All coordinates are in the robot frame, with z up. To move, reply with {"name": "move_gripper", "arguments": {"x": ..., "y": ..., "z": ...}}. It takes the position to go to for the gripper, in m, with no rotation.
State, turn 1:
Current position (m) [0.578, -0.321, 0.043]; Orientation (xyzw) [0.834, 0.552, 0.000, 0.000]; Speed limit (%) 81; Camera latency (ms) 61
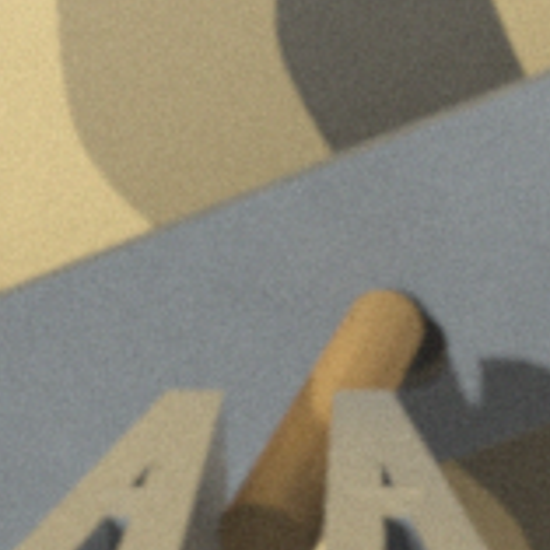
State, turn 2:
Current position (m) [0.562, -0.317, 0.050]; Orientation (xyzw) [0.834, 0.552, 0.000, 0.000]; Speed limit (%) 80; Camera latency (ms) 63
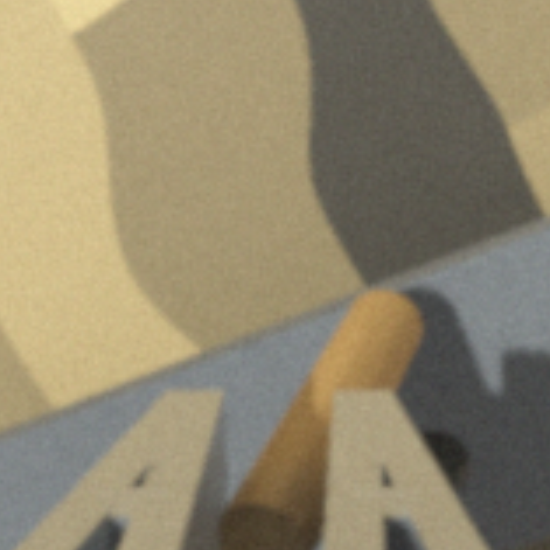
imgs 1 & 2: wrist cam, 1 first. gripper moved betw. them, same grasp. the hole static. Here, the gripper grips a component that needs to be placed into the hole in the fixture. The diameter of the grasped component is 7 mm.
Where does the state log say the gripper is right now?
[0.562, -0.317, 0.050]
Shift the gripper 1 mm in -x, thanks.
{"name": "move_gripper", "arguments": {"x": 0.561, "y": -0.317, "z": 0.050}}
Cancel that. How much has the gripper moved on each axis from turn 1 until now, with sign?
[-0.016, 0.004, 0.007]
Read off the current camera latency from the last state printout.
63 ms
